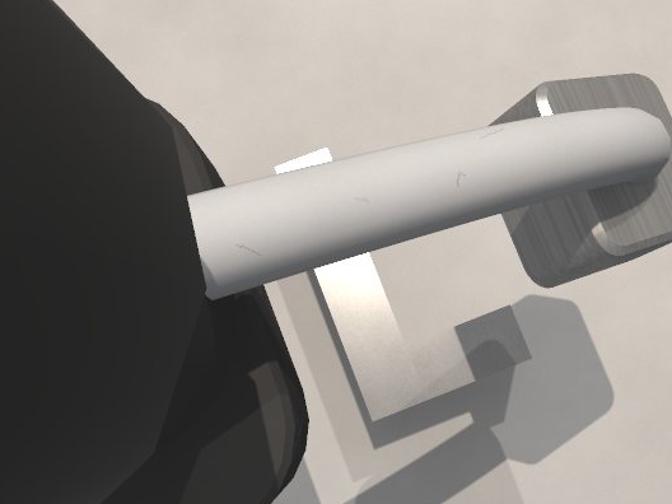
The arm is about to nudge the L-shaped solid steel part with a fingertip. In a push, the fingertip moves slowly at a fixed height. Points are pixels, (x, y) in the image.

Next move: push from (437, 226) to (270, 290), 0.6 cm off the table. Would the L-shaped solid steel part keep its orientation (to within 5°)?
No
